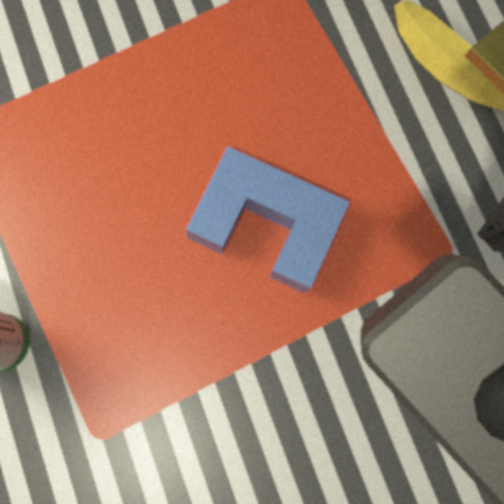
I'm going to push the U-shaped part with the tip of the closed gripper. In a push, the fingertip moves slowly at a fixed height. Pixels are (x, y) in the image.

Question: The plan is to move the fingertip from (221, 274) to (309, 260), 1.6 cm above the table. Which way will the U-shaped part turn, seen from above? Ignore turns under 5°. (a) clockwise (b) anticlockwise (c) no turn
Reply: b
